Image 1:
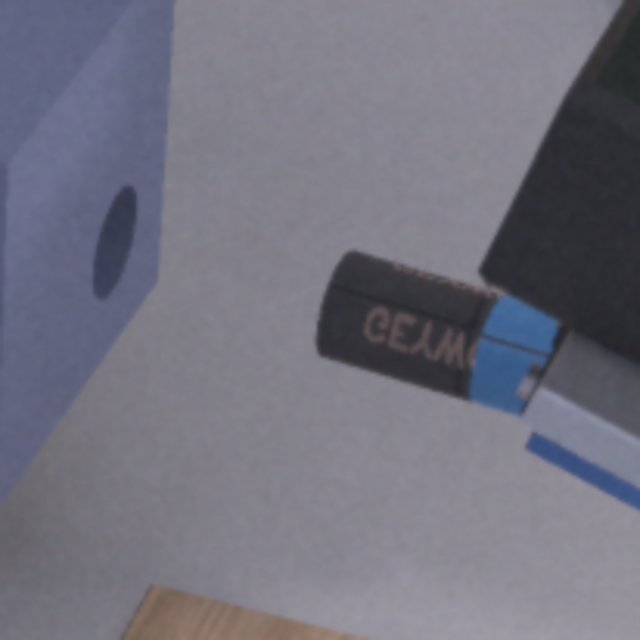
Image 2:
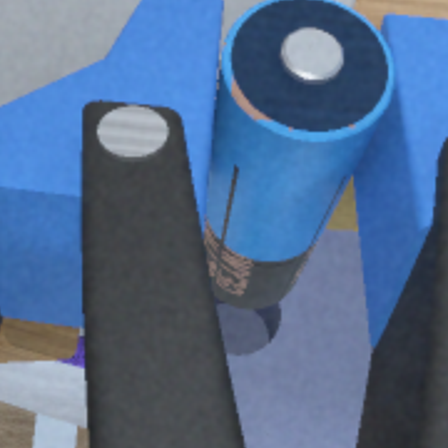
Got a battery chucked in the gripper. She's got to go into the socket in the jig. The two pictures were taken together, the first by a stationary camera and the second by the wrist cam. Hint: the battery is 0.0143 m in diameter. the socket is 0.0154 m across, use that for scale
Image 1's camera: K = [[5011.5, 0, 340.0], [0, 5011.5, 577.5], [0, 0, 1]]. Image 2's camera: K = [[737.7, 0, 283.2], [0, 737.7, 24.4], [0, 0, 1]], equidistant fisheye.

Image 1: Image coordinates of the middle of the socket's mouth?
x=115, y=242

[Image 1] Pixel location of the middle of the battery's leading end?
x=334, y=302

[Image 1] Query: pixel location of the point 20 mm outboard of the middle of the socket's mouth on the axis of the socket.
x=260, y=281

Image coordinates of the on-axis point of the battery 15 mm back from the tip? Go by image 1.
x=444, y=335

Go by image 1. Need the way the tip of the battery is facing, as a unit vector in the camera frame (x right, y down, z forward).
[-0.93, -0.29, 0.23]

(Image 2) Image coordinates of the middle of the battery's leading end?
x=249, y=261

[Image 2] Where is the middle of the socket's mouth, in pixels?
x=237, y=313

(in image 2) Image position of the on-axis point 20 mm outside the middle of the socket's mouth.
x=245, y=283

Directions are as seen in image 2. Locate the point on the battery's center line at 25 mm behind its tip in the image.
x=271, y=188

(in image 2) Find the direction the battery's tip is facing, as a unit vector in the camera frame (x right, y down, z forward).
[-0.14, 0.60, 0.79]

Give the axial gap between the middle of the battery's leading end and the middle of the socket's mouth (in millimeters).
30.1

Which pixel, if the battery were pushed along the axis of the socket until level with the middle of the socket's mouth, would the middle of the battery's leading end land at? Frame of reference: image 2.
x=236, y=311

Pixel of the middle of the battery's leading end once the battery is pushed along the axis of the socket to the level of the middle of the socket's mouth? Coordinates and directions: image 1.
x=115, y=243

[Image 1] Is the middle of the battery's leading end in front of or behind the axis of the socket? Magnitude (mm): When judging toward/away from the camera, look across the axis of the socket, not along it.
0.4 mm behind

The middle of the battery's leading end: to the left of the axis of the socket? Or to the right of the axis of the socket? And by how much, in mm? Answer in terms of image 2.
0.3 mm left
